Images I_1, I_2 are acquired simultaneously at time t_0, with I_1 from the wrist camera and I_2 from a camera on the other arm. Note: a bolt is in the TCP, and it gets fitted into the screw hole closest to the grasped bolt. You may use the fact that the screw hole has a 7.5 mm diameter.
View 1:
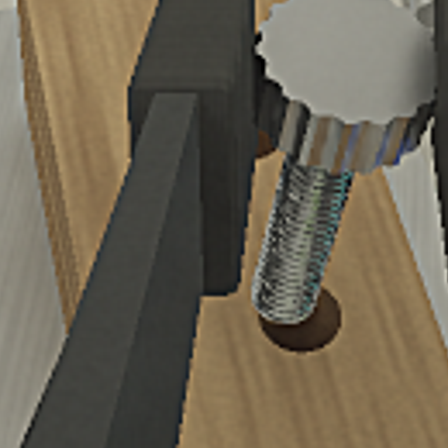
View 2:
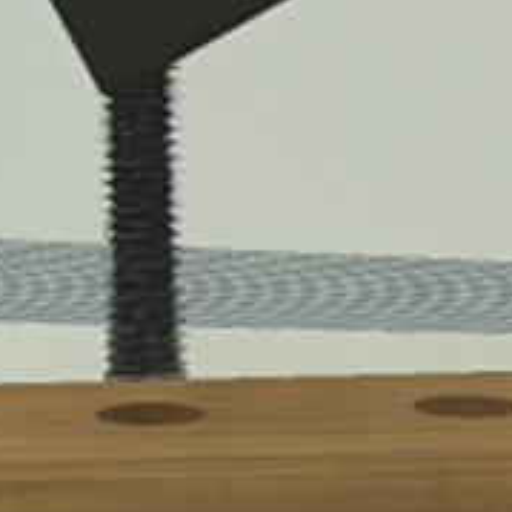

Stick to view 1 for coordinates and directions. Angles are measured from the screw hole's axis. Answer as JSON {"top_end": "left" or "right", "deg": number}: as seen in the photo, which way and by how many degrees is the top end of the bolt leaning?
{"top_end": "right", "deg": 5}
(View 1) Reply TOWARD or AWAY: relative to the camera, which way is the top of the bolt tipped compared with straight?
AWAY
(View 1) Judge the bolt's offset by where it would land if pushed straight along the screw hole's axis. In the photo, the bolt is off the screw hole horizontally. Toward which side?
The left side
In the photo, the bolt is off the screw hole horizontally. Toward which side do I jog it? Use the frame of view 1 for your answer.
The right side
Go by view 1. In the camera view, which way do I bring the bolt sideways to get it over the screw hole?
To the right
